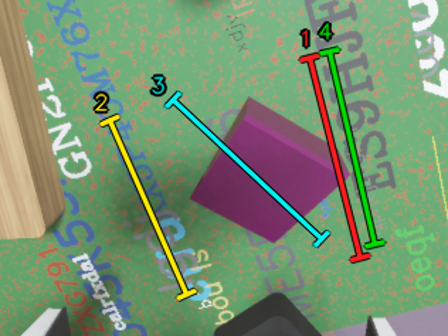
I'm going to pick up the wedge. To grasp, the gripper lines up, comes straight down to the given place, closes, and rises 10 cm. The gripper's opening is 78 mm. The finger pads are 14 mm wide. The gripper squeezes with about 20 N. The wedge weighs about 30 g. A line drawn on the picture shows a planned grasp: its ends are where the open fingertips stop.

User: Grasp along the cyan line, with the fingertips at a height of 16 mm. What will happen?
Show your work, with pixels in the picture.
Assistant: Open fingertips: (173, 99) and (321, 238)
Way in: clear.
The fingers overlap it by 8 mm from their tips.
Width at the pads: 42 mm
Once gripped, the pads press on it about 20° from head-on.
Weight: about 30 g
Center of mass: (270, 168), 6 mm horizontally from the middle of where it's gripped
The pads can hold that.
Answer: It's held firmly, and lifts cleanly.
